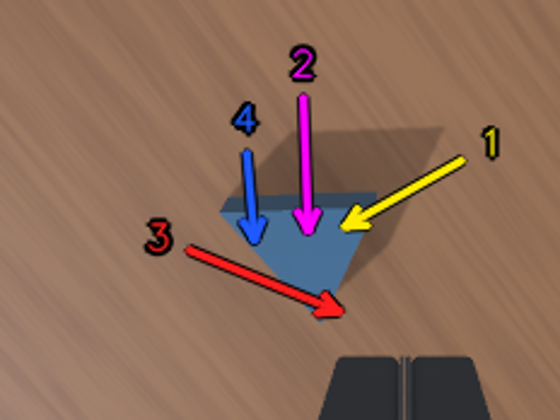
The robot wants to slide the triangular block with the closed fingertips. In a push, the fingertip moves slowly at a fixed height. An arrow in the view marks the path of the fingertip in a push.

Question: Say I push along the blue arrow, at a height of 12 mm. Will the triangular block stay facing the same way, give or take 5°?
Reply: No.
